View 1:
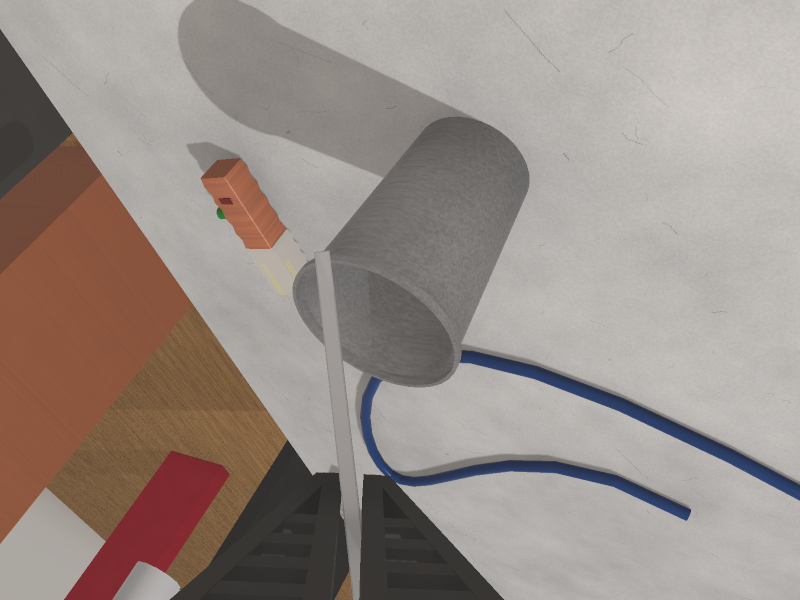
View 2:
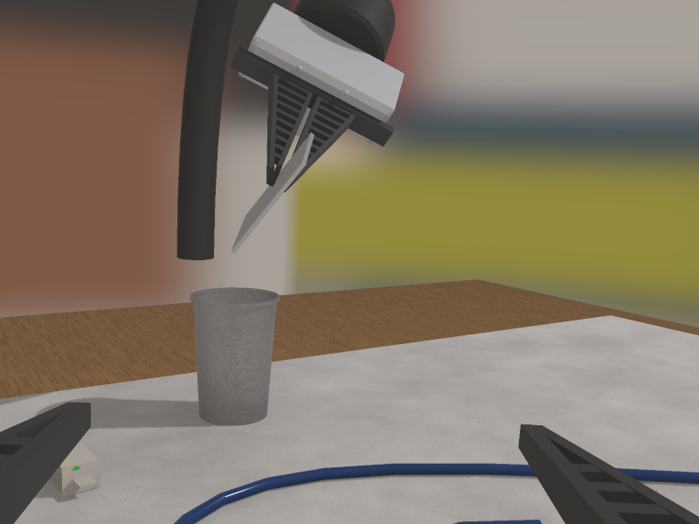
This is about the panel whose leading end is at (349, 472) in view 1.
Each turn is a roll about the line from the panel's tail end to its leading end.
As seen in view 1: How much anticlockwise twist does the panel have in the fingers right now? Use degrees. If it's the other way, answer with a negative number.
+10
